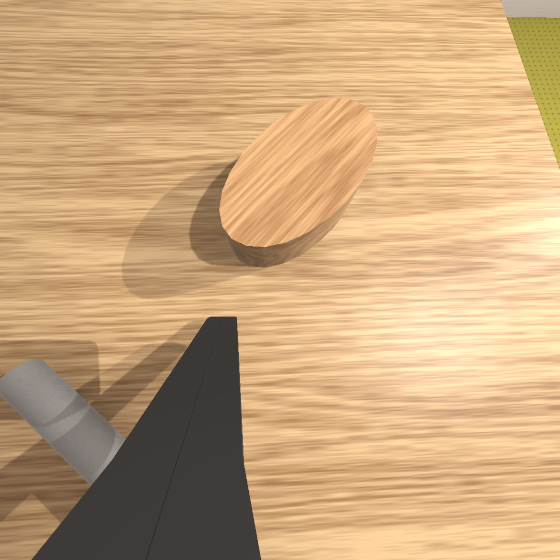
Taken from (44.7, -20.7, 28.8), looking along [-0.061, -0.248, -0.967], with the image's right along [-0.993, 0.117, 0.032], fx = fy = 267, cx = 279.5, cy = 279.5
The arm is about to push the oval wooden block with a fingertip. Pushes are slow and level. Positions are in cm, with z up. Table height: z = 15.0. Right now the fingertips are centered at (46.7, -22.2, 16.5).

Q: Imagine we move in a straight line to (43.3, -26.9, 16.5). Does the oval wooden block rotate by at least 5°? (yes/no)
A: no
